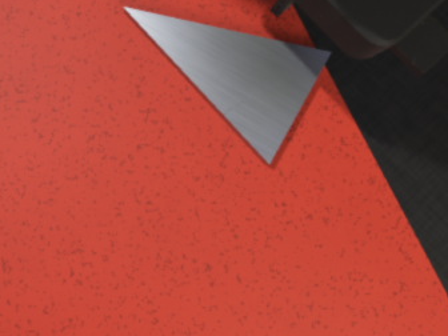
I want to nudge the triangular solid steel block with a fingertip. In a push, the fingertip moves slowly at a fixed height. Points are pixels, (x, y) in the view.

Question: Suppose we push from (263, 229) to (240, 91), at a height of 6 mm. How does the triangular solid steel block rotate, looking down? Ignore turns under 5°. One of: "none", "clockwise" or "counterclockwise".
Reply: counterclockwise
